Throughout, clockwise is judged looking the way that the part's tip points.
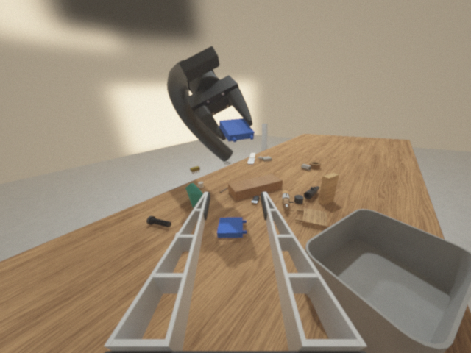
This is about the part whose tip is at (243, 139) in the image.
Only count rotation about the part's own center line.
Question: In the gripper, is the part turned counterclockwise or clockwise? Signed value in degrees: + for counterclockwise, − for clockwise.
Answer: +24
